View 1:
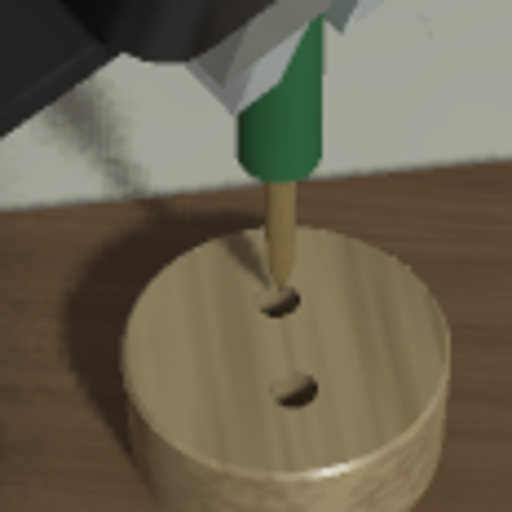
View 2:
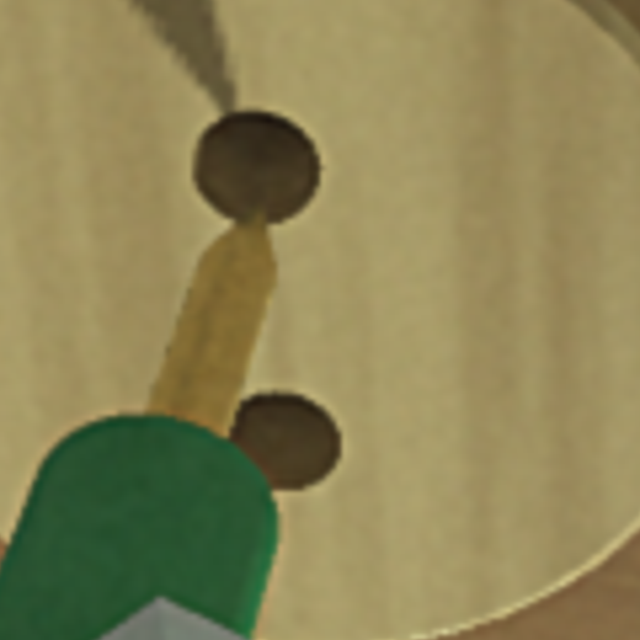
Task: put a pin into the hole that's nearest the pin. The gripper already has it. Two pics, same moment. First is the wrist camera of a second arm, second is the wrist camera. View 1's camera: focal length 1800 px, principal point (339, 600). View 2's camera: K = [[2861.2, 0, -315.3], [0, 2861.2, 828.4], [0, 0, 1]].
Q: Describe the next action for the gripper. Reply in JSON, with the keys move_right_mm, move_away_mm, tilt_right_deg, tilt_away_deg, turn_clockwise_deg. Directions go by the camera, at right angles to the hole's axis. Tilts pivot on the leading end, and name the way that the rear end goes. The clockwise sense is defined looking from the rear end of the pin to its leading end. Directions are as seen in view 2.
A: {"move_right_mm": -0.9, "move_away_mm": -0.6, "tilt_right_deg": 0, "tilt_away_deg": 0, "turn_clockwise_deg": 0}
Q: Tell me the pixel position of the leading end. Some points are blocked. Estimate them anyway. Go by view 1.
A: (281, 291)
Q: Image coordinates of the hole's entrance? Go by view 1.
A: (276, 299)
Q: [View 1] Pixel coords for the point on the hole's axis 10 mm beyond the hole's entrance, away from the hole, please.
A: (275, 255)
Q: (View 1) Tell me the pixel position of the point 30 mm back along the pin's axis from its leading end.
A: (279, 145)
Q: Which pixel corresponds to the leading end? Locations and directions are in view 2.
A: (258, 209)
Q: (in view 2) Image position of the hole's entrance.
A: (255, 168)
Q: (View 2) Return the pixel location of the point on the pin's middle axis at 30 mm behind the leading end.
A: (147, 535)
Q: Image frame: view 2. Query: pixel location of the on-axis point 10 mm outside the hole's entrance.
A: (222, 264)
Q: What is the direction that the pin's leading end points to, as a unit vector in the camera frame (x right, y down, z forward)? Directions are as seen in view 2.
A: [0.31, -0.66, 0.68]
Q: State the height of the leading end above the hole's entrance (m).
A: 0.0028 m
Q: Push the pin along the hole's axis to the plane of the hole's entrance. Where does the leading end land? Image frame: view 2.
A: (267, 183)
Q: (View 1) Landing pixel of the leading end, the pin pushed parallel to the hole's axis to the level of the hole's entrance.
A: (281, 303)
